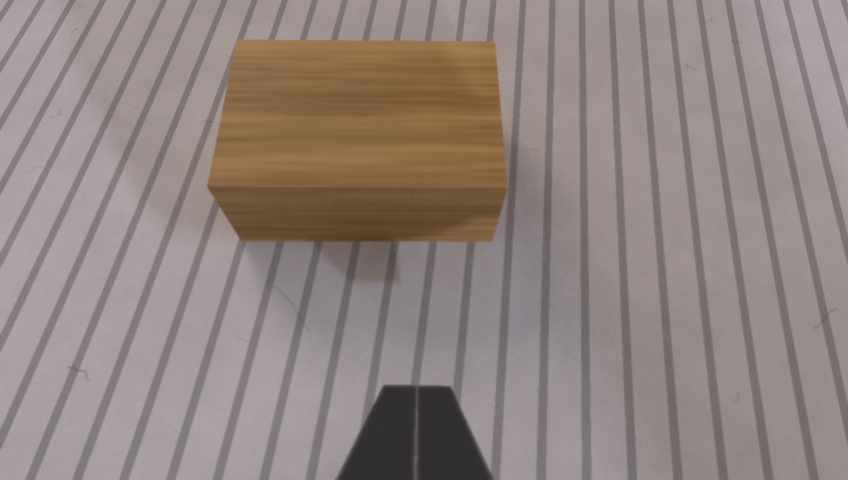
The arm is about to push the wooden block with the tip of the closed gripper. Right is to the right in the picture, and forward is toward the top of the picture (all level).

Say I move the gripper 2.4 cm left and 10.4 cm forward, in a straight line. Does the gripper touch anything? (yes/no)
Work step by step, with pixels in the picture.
Path of the gripper's tip: [416, 402] to [334, 18]
Height above the table: 2.3 cm to 2.3 cm
After 4.6 cm, a finger hits the wooden block at [345, 186].
Answer: yes

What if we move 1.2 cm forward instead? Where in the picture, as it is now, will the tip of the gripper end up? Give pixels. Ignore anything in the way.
[419, 343]

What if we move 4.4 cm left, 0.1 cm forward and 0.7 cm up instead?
[179, 391]

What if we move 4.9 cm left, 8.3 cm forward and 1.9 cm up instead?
[208, 15]

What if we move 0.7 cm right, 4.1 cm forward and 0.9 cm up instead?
[450, 200]

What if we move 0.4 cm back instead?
[416, 420]

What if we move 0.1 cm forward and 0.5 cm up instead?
[416, 393]
